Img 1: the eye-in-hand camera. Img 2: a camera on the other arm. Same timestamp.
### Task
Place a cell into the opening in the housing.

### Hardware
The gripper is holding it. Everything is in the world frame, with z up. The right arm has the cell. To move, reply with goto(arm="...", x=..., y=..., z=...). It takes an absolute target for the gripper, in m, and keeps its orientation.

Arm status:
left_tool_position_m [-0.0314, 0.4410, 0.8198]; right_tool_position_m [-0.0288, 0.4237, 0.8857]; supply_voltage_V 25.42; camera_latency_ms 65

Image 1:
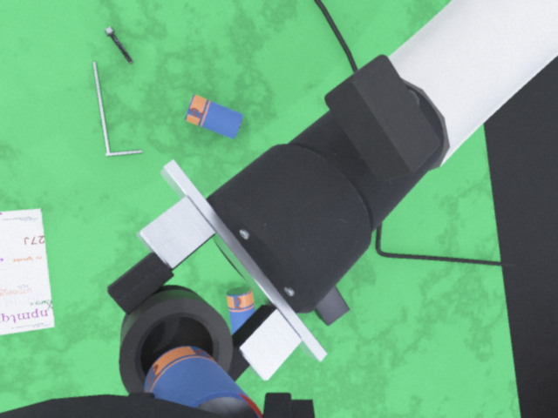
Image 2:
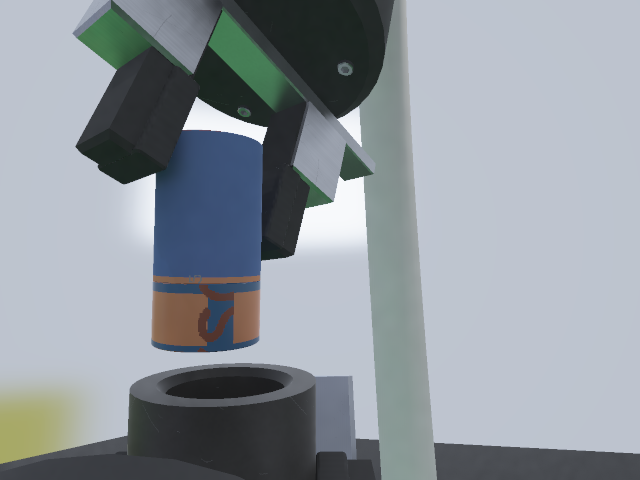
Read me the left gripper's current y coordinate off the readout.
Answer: 0.4410 m

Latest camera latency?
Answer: 65 ms
